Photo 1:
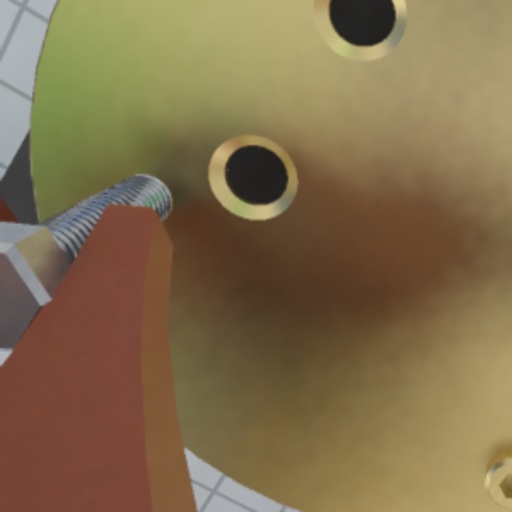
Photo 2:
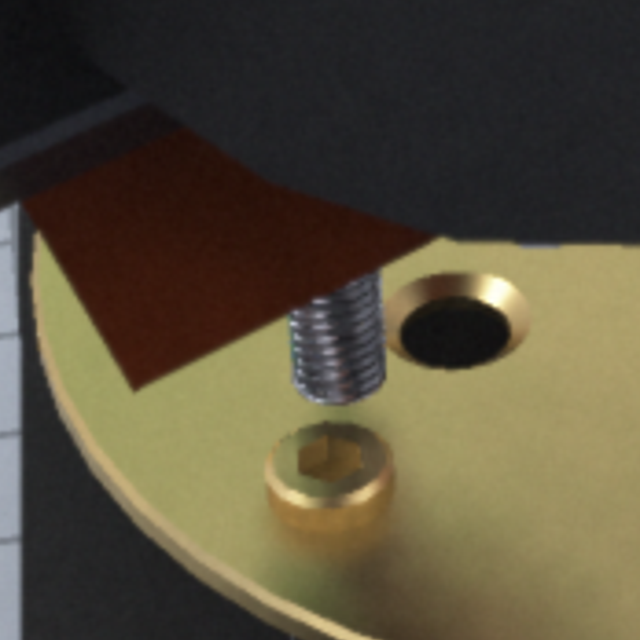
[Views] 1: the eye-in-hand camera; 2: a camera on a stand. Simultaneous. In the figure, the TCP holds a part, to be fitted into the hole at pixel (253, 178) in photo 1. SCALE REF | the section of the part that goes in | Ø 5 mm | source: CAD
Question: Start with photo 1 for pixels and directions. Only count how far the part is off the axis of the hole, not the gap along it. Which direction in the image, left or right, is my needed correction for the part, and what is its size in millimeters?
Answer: Right, 9.1 mm

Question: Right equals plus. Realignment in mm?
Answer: 9.1 mm

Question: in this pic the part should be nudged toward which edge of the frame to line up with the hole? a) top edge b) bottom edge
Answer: a
